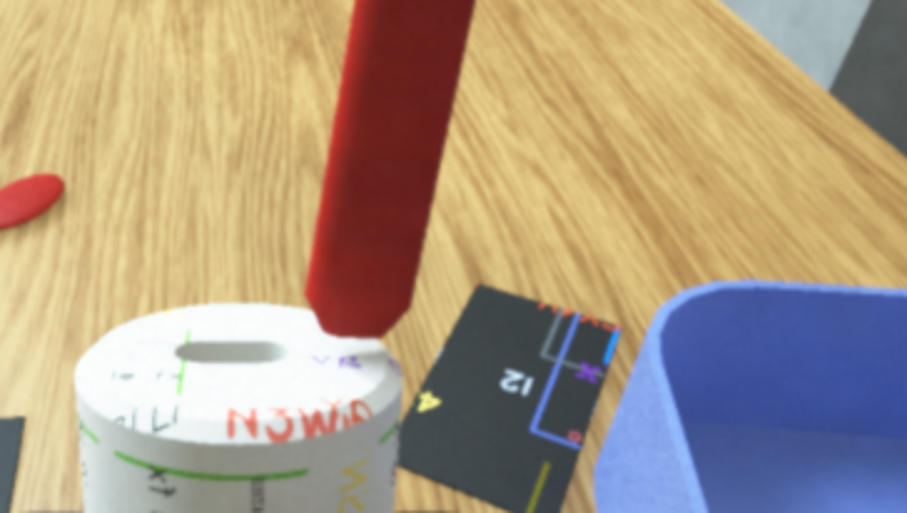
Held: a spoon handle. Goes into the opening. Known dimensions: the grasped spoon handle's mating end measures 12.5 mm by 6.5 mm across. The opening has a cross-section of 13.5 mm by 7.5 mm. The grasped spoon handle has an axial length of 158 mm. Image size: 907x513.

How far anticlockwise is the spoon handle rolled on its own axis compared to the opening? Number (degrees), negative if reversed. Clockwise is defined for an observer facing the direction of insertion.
13
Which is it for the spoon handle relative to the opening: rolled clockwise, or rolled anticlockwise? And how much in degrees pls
13 degrees anticlockwise
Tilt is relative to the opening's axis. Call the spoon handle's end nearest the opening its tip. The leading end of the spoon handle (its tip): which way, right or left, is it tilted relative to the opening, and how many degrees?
Left, 8°
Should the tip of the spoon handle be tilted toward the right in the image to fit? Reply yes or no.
yes
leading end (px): x=351, y=332
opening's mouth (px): x=231, y=351
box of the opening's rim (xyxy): [173, 339, 290, 364]
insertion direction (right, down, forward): [0.00, 0.95, 0.31]
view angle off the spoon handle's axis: 71 degrees
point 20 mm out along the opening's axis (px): x=231, y=178
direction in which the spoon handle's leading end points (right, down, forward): [-0.14, 0.94, 0.30]
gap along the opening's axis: 2 mm
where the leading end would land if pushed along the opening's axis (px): x=350, y=352
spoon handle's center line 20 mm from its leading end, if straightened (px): x=359, y=156
